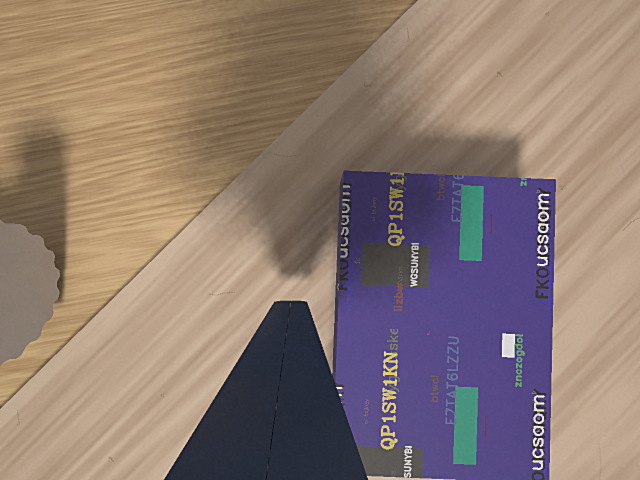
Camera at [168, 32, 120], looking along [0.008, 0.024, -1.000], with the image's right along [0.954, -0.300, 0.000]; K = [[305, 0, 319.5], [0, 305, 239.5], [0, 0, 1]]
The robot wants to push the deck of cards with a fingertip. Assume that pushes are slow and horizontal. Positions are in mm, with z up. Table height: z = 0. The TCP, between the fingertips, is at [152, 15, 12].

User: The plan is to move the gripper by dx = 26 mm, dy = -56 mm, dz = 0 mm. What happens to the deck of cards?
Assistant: It slides, and turns counterclockwise by about 30° (seen from above).
